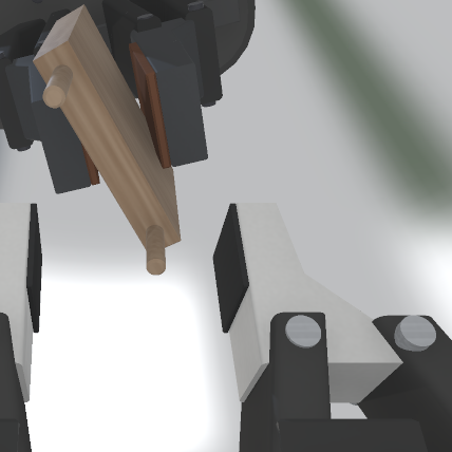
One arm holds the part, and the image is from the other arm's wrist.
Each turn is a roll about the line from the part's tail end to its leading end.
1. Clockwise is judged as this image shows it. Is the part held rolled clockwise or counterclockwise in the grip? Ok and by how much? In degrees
Counterclockwise, 17°
